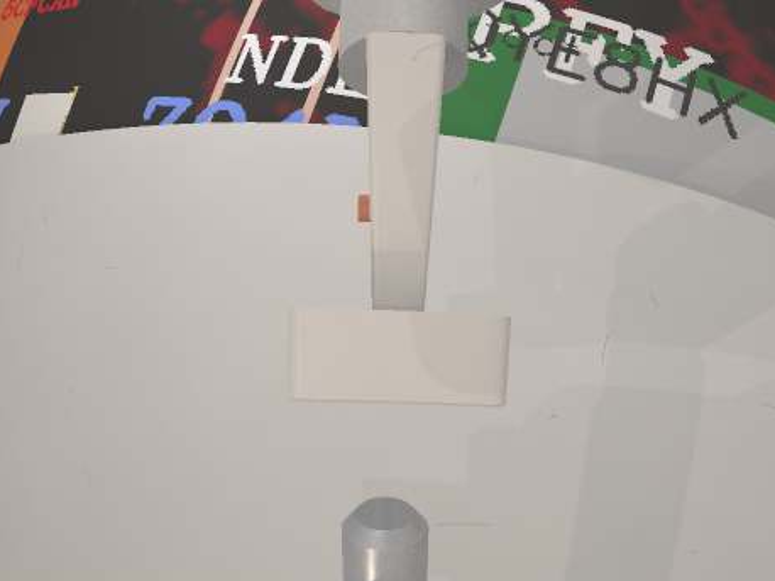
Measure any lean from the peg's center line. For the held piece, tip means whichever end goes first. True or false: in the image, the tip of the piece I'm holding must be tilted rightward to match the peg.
True

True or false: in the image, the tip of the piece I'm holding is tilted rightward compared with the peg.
False

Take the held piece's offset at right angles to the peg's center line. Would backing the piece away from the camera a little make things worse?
No

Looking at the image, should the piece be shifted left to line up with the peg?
Yes
